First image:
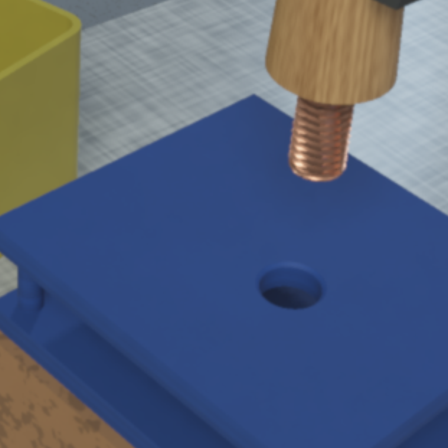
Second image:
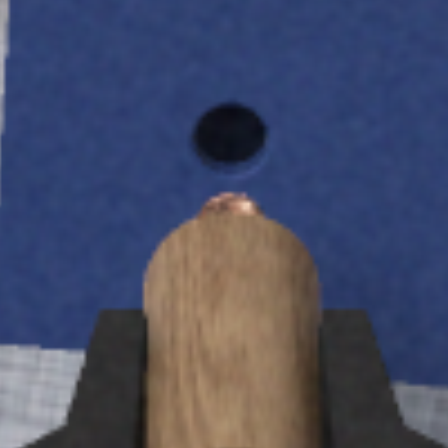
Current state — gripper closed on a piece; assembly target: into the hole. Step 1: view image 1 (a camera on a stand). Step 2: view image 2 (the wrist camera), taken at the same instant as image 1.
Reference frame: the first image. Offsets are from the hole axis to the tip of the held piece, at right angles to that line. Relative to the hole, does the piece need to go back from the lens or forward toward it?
Forward toward the lens, 2 mm.
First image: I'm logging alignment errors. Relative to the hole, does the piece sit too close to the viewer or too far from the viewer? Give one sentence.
It sits too far from the viewer.
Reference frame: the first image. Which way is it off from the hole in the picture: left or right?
Right
